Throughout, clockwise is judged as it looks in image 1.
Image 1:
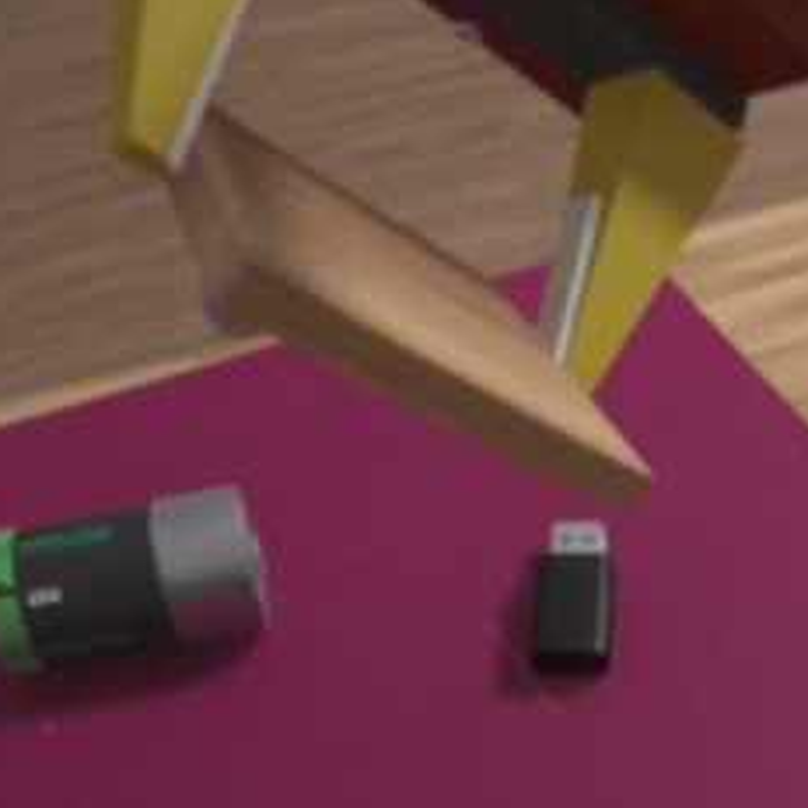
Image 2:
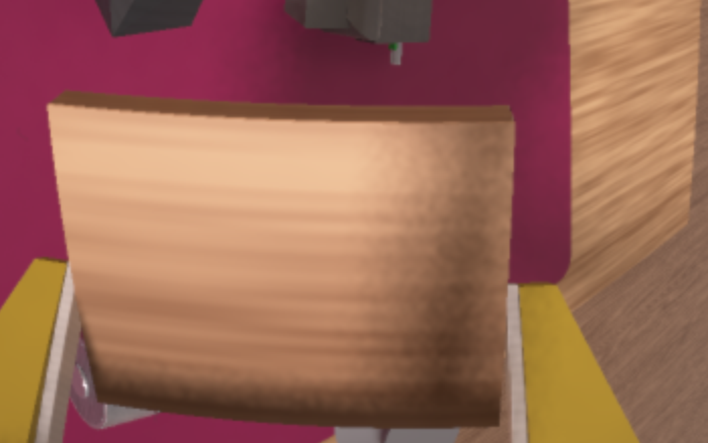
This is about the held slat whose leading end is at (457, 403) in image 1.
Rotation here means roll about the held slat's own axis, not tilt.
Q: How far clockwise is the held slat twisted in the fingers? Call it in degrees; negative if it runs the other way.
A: 0.0

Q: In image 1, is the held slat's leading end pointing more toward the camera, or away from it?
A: toward
